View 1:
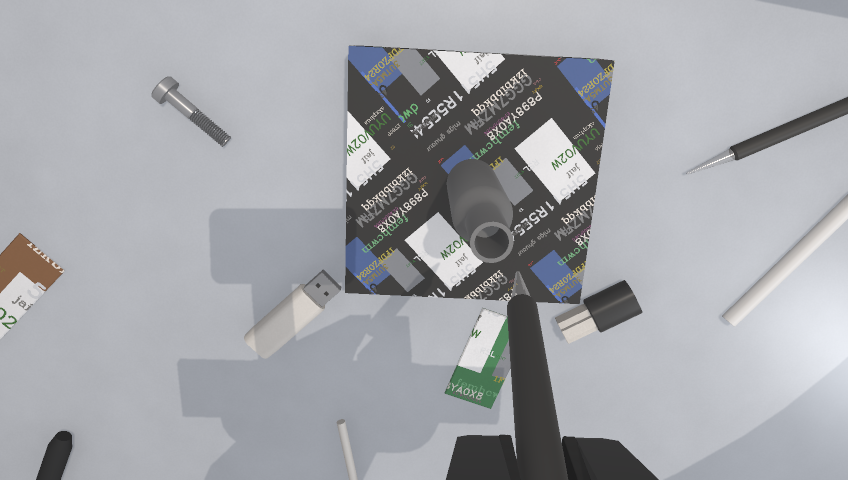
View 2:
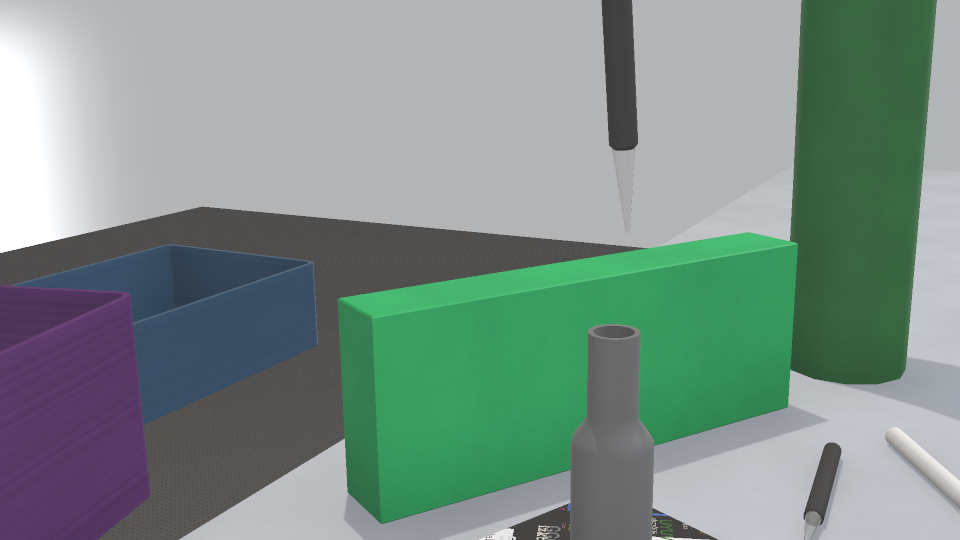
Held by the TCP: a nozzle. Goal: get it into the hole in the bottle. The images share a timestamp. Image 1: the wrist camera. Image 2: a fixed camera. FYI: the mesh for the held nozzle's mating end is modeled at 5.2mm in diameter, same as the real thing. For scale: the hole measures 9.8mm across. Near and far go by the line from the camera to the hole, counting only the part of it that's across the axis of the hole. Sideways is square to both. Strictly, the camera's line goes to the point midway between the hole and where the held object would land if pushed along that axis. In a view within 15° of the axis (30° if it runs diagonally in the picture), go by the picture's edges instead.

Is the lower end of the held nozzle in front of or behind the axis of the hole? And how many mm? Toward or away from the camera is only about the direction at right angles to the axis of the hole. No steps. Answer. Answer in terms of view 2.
Behind, 2.9 mm
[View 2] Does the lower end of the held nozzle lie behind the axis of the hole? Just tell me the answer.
Yes
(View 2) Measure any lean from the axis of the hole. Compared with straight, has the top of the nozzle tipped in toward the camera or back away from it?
It has tipped 5 degrees in toward the camera.
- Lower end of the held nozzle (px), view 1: (517, 273)
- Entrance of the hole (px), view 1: (491, 242)
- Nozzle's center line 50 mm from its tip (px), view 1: (530, 378)
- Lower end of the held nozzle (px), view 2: (627, 232)
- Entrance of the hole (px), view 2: (614, 331)
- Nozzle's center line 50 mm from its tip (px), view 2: (617, 13)
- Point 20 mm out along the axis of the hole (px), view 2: (615, 249)
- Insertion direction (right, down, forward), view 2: [0.02, 0.97, 0.24]
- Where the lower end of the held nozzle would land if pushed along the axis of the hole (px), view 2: (625, 328)
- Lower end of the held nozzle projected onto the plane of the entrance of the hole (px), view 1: (505, 243)
